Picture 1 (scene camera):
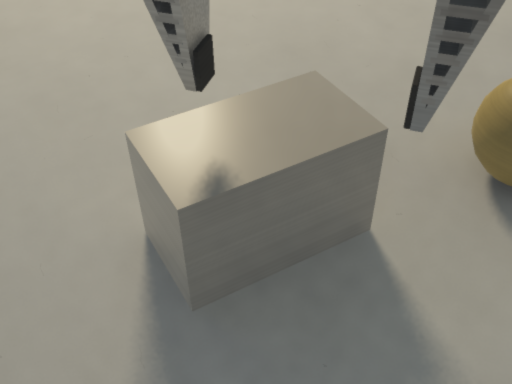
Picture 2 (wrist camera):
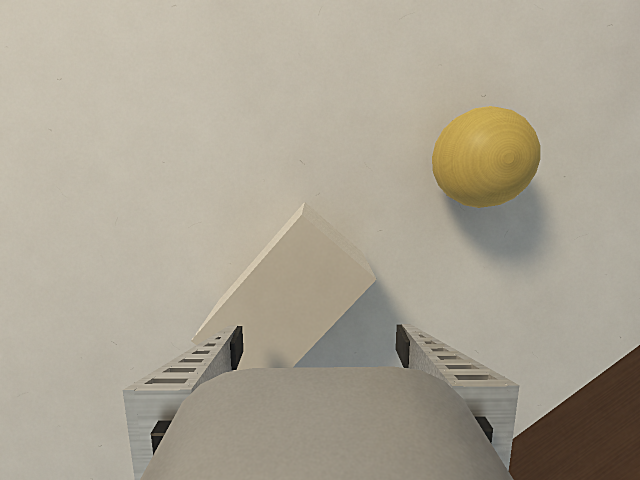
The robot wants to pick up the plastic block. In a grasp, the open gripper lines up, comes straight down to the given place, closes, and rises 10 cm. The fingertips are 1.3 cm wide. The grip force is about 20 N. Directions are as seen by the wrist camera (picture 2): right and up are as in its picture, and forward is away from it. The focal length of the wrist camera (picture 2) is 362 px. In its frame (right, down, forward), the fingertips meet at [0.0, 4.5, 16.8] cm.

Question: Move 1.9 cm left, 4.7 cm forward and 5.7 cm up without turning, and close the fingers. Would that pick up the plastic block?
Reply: No.

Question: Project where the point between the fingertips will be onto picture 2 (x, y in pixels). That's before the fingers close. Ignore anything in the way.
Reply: [287, 220]

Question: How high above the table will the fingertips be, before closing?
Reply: 1.9 cm

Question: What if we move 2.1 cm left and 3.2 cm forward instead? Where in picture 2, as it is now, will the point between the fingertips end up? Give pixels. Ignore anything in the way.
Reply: [282, 321]

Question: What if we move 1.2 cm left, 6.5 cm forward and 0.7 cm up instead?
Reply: [300, 299]

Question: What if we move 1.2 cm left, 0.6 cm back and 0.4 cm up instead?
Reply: [292, 331]

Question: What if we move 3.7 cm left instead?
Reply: [240, 337]
